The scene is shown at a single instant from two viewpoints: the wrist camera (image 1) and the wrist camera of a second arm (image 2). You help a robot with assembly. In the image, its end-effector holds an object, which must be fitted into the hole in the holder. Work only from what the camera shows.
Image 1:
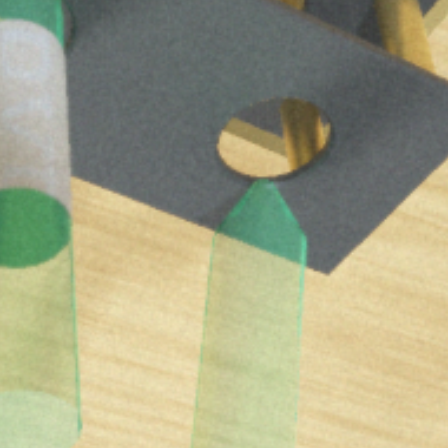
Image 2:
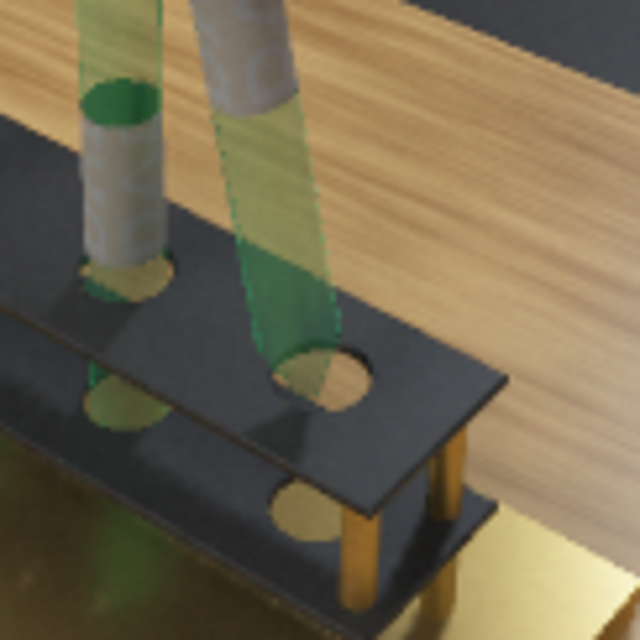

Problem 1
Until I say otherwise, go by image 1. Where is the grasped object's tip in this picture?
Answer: (263, 187)
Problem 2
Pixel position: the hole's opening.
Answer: (274, 144)
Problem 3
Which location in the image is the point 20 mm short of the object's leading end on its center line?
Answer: (253, 312)
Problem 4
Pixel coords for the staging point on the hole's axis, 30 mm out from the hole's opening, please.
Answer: (306, 344)
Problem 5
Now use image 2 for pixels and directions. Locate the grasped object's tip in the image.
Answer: (308, 393)
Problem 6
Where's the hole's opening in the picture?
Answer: (321, 374)
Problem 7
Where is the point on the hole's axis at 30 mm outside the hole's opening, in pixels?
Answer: (326, 197)
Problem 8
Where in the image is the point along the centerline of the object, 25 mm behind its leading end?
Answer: (280, 240)
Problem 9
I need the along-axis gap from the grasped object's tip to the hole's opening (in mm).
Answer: 1.5
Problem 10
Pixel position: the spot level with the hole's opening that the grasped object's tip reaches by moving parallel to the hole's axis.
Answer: (308, 402)
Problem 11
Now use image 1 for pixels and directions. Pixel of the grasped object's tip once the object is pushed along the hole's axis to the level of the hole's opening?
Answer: (261, 178)
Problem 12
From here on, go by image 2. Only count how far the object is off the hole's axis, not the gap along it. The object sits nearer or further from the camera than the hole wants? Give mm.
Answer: Nearer, 5.0 mm.
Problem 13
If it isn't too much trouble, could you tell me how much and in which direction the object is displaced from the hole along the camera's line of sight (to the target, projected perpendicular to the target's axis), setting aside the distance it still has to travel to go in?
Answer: 5.0 mm toward the camera
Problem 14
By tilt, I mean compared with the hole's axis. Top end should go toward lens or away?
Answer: toward
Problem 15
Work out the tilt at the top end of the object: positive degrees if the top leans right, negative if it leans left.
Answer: -9.0°
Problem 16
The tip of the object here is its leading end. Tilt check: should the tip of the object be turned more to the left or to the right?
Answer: left
